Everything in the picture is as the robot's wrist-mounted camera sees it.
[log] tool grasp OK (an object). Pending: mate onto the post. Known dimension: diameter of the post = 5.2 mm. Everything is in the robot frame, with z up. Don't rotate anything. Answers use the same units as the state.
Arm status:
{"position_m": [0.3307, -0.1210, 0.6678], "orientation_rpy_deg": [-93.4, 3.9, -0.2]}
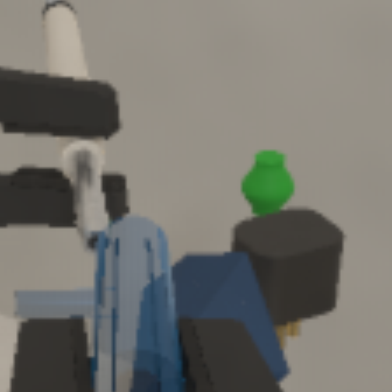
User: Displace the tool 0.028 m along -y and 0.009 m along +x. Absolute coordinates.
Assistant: [0.3397, -0.1490, 0.6678]
